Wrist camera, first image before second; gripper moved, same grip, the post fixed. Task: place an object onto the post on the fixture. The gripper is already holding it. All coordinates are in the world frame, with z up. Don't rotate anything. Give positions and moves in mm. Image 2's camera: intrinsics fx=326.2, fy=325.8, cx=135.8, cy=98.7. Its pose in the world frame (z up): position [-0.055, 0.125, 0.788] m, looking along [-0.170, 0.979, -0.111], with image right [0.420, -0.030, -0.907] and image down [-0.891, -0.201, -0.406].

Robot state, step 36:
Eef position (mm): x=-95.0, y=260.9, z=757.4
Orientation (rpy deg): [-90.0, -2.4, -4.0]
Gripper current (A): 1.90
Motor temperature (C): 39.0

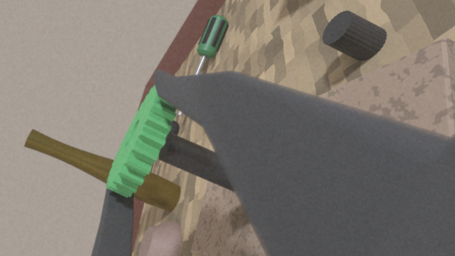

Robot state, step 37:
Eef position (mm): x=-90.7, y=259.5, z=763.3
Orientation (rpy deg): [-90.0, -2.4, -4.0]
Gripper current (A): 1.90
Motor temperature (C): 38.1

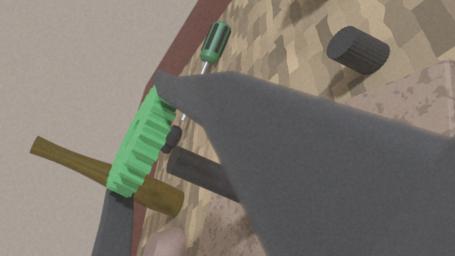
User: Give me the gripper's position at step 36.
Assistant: x=-95.0, y=260.9, z=757.4
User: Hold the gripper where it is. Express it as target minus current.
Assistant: x=0.0, y=0.0, z=0.0
